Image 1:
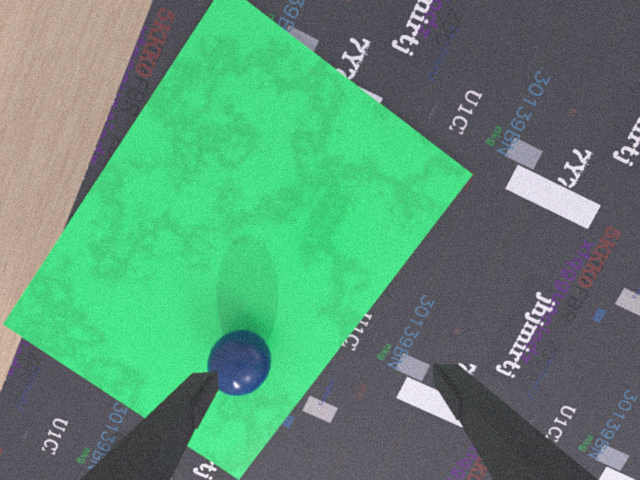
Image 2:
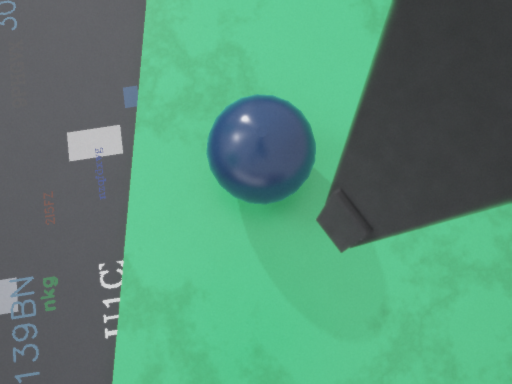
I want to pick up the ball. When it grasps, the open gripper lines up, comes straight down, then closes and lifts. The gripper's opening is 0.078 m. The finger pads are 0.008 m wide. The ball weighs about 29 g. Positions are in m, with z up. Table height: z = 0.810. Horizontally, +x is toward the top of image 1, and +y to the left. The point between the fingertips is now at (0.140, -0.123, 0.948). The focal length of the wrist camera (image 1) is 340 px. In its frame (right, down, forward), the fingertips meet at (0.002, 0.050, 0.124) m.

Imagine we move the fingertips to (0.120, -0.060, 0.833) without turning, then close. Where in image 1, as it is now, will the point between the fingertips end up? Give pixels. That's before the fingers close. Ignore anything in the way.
(234, 320)

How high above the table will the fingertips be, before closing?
0.023 m

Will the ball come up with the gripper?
No

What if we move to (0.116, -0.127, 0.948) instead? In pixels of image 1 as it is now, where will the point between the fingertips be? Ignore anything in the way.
(337, 437)

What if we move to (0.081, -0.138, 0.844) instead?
(344, 380)

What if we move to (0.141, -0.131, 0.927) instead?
(343, 348)
